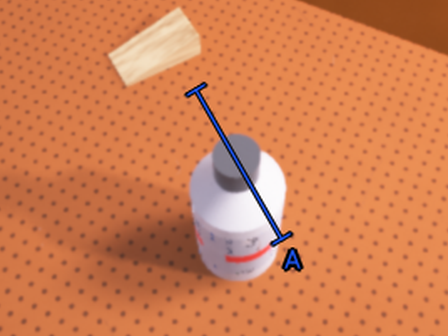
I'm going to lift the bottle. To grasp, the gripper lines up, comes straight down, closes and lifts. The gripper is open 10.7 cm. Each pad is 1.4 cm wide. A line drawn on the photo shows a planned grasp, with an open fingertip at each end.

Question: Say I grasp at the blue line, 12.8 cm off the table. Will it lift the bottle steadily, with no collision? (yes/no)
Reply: yes
